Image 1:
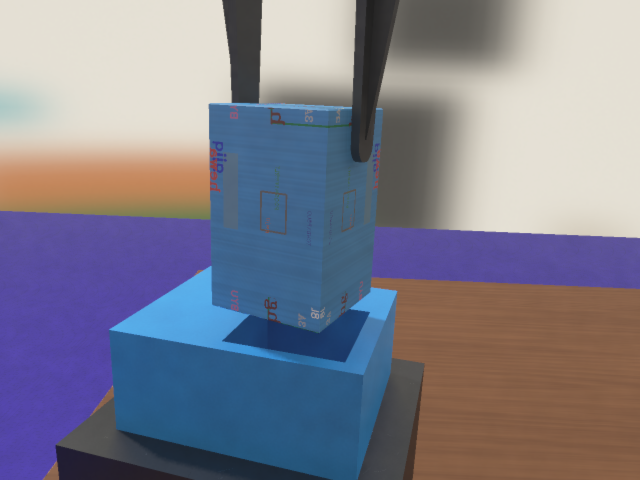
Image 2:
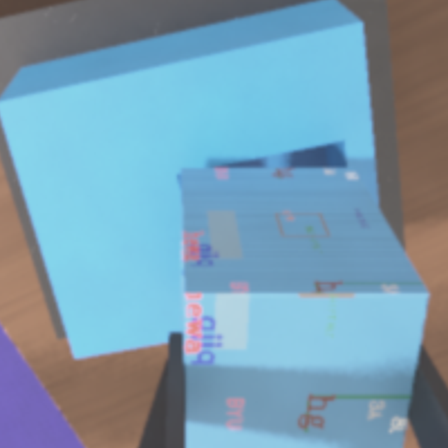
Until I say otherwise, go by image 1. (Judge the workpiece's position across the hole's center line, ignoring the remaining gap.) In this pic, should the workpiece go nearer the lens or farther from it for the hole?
Nearer

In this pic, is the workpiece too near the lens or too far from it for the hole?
Too far

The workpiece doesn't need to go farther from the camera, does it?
No, it doesn't.

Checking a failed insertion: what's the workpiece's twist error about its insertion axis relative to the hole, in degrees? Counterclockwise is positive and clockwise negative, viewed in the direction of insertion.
-12°

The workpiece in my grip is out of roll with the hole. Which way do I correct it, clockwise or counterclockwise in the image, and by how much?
Counterclockwise, by 12°.

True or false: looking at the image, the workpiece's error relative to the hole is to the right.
False

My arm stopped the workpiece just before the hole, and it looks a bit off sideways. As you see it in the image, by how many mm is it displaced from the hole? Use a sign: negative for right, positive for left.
+3 mm

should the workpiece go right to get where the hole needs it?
yes
